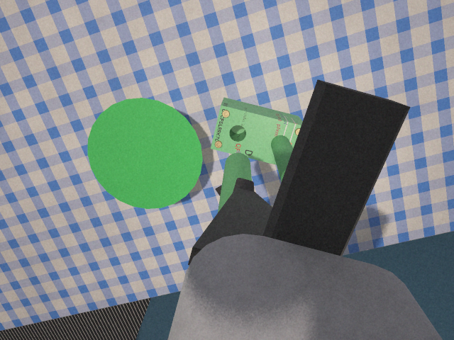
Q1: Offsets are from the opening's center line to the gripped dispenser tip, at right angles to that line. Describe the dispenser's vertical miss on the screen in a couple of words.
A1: Too far down

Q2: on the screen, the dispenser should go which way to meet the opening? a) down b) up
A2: b

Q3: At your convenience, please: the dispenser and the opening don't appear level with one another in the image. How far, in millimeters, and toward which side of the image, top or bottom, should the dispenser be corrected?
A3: Toward the top, 1.4 mm
